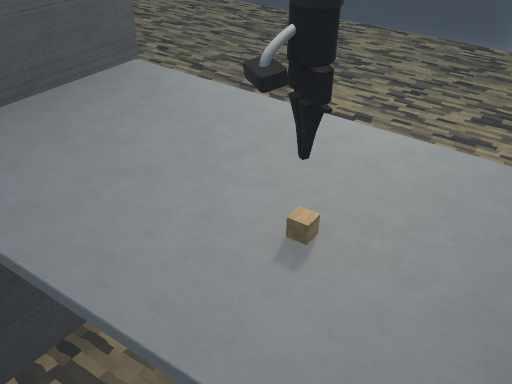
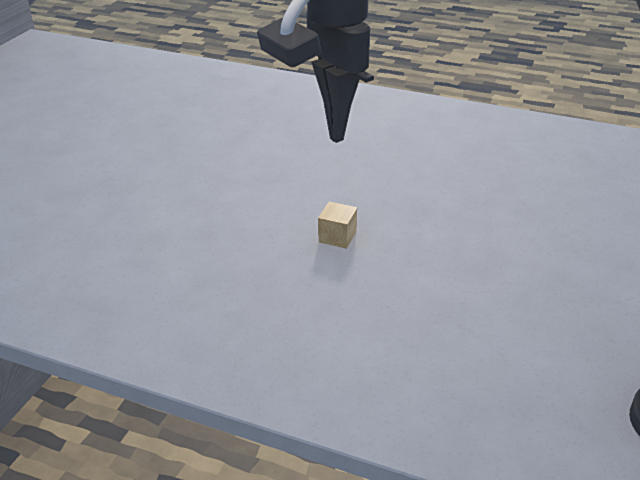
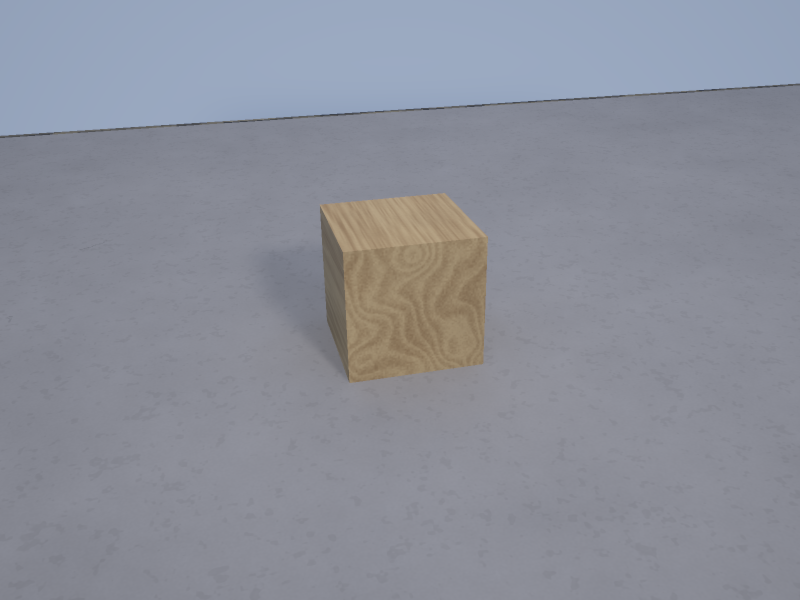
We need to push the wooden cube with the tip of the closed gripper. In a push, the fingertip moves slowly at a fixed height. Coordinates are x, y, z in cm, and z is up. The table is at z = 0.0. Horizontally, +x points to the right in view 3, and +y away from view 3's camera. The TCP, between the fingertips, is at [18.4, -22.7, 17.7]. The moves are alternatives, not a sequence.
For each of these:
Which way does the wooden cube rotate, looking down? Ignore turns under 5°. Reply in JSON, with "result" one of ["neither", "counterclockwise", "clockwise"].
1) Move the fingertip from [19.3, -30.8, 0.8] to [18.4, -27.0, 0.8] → {"result": "clockwise"}
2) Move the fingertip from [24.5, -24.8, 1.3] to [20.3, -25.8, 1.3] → {"result": "neither"}
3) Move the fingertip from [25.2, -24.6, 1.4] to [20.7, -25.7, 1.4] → {"result": "neither"}
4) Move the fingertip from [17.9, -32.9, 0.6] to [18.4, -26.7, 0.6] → {"result": "clockwise"}
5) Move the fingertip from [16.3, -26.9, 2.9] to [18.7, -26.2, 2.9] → {"result": "neither"}
